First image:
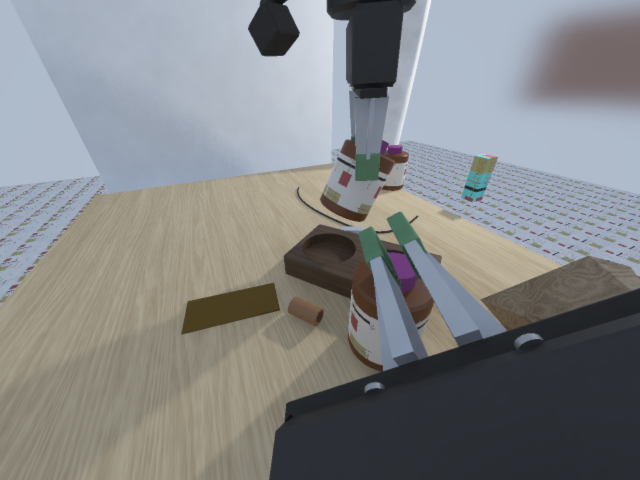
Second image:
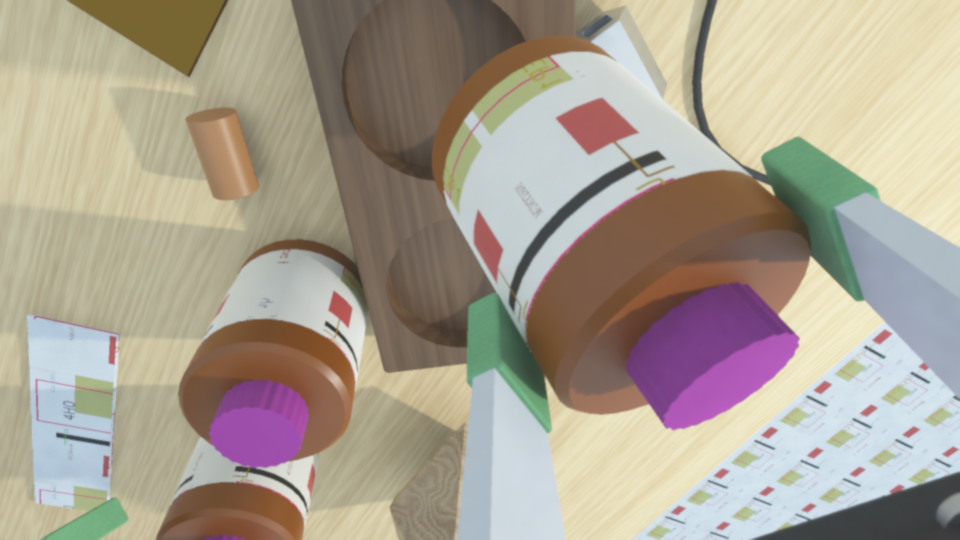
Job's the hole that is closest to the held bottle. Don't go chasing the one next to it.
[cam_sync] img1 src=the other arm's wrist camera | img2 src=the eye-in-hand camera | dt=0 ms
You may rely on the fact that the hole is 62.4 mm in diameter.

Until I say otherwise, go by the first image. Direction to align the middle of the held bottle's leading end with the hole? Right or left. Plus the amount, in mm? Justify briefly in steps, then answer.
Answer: Leading end at [342, 210], hole at [329, 247]
Gap along the axis ≈ 38.7 mm
Pushed straight in, it lands at [340, 238]
Its miss has a component of 11.5 px right
Scale that way ≈ 0.83 px/mm
Offset = 11.5 / 0.83 = 13.9 mm
So: Left, 13.9 mm

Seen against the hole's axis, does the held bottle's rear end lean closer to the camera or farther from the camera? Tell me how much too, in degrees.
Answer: Farther, 9°

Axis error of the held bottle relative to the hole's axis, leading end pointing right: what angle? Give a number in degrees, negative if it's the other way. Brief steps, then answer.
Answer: Leading end at [342, 210]
30 mm back along its center line: [353, 185]
If it were straight, that would be at [343, 184]
The difference has a component of 10.7 px right
At about 0.93 px/mm, that's 10.7 / 0.93 = 11.5 mm
Its rear end leans asin(11.5 / 30) = 23° that way, so its leading end points left
So: -23

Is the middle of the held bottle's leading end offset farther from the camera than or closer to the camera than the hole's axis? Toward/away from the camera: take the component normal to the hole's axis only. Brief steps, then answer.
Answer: The first image: leading end at [342, 210], hole at [329, 247]
The second image: leading end at [528, 136], hole at [440, 91]
Let g be the gap along the axis, d the offset away from the first image's camera, and s the offset to the right in the first image
s ≈ 13.8 mm
In the first image it looks 42.4 mm out along the axis: 0.83 g + 0.56 d - 0.02 s = 42.4
In the second image it looks 23.3 mm across the axis (right is positive): 0.86 d + 0.5 s = 23.3
Solving: g = 38.6 mm, d = 19.1 mm
So: Farther

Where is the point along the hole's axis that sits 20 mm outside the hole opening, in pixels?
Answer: [329, 232]

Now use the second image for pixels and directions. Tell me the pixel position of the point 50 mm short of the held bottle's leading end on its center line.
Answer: [631, 262]

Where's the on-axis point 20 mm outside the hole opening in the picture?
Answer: [440, 109]

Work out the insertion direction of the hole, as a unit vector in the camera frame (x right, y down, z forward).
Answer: [-0.07, -0.53, 0.84]

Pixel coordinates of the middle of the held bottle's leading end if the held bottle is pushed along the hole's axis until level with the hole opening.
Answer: [511, 97]

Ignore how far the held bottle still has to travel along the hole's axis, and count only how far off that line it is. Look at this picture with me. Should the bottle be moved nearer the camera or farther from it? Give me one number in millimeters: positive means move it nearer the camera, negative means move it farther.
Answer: +7.7 mm

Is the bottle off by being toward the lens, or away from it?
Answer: Away from the lens, 7.7 mm.
